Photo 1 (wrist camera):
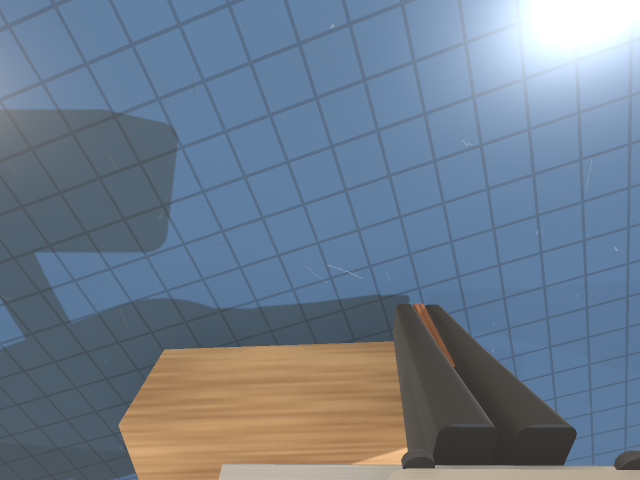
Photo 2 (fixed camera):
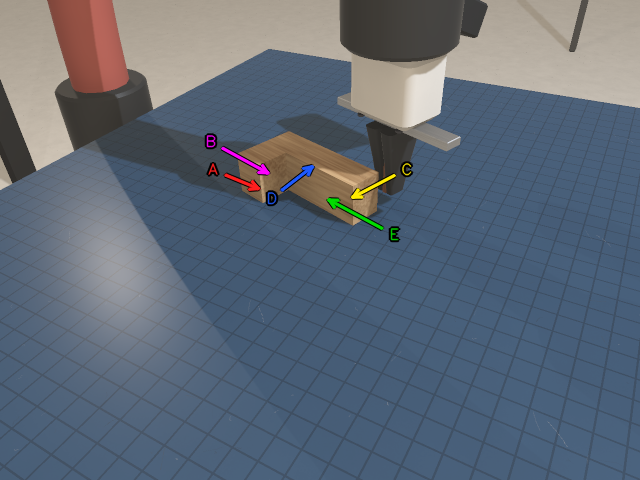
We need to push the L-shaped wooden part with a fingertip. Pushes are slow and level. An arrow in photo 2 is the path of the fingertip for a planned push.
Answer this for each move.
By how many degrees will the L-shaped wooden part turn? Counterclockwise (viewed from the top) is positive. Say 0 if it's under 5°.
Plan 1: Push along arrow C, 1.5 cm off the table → -21
